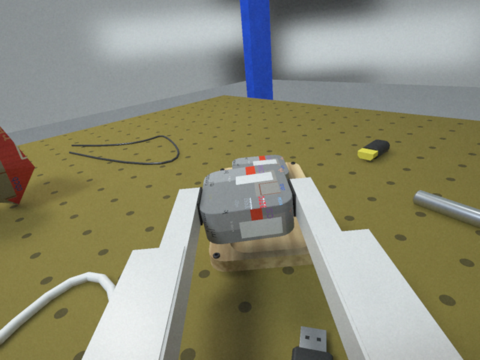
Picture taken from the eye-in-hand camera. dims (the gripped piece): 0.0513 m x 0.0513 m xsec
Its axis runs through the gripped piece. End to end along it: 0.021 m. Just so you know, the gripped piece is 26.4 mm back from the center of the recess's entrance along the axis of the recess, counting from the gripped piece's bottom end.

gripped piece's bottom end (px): [248, 214]
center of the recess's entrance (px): [268, 225]
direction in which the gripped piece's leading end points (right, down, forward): [0.14, 0.87, 0.46]
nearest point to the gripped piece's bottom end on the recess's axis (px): [267, 193]
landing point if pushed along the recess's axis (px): [251, 247]

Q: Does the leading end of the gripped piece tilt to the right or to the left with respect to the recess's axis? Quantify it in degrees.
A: 3 degrees right

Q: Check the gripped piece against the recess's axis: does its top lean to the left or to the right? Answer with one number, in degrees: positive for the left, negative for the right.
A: 3

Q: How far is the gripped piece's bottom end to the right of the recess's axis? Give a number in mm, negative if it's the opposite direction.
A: -13.2

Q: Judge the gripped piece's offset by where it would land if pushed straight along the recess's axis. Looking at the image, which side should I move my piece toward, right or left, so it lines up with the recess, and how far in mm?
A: Right, 13.2 mm

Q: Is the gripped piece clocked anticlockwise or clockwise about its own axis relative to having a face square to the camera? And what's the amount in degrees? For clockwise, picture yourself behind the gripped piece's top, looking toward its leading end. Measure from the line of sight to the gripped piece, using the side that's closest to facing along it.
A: 2 degrees clockwise

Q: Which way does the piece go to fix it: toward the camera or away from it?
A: Away from the camera, 24.8 mm.

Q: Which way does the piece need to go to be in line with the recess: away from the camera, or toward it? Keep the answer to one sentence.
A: It needs to go away from the camera.

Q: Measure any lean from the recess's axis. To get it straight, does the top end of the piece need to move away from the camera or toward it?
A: Away

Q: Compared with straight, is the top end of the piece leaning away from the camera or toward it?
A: Toward
